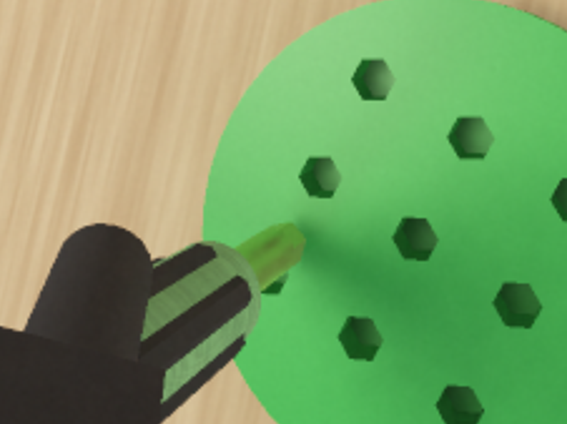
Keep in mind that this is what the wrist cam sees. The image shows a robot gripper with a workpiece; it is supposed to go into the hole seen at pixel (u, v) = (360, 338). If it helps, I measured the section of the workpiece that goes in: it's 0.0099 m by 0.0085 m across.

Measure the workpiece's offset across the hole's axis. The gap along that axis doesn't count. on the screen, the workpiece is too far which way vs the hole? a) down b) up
b
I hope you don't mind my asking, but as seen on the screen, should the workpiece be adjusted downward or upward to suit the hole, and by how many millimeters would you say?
Downward, 20.0 mm
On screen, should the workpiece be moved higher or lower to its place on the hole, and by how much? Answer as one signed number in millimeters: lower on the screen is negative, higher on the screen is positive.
-20.0 mm
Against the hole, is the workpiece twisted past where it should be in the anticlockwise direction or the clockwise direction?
anticlockwise
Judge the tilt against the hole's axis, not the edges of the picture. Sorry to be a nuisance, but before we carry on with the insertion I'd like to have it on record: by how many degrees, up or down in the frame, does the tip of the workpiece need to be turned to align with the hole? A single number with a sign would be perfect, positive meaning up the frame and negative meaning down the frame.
-2°
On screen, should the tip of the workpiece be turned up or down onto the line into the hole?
down
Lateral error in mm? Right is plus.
-15.7 mm
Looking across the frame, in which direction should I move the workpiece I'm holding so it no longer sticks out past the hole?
To the right.
